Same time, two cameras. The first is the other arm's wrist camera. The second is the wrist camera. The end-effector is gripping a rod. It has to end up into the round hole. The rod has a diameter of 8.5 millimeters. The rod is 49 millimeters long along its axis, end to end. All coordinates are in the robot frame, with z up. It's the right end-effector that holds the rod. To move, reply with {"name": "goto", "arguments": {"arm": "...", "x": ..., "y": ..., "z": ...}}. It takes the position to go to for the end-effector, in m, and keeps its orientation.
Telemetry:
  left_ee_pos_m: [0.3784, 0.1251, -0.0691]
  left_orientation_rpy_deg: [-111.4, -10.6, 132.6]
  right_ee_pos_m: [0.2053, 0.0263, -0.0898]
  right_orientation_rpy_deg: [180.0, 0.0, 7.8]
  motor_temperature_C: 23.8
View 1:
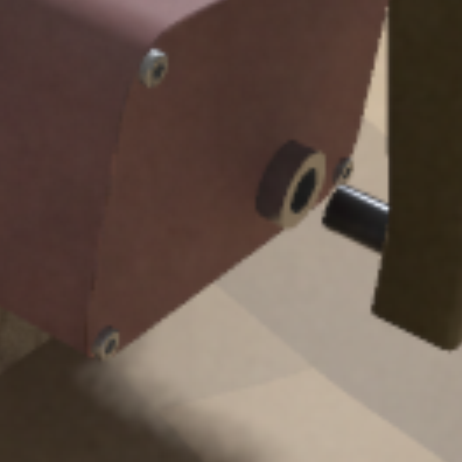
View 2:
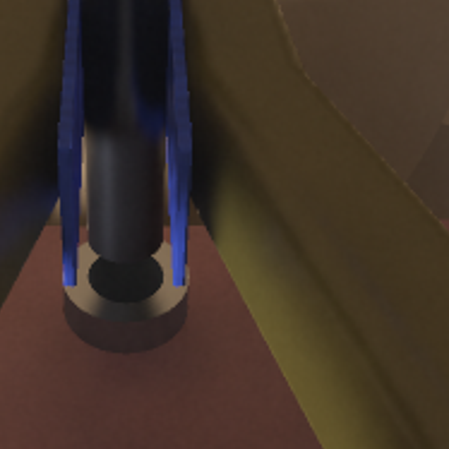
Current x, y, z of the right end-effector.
[0.2053, 0.0263, -0.0898]

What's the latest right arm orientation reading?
[180.0, 0.0, 7.8]
